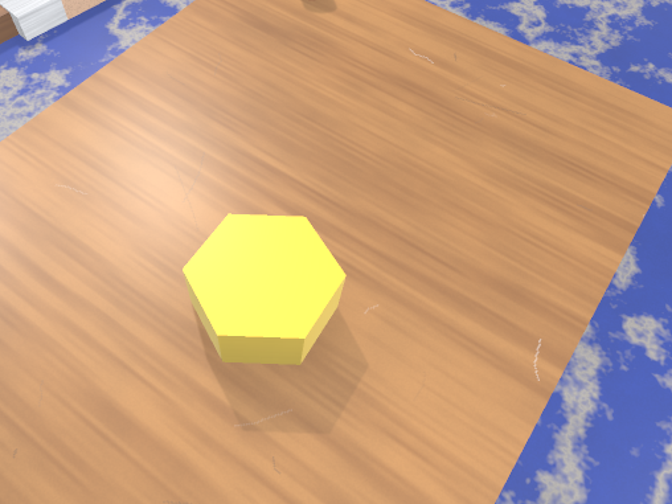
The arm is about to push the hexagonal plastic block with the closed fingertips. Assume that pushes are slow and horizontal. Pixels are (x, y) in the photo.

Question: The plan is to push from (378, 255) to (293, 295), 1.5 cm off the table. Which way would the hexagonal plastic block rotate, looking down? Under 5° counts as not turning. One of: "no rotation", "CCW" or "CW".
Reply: CW
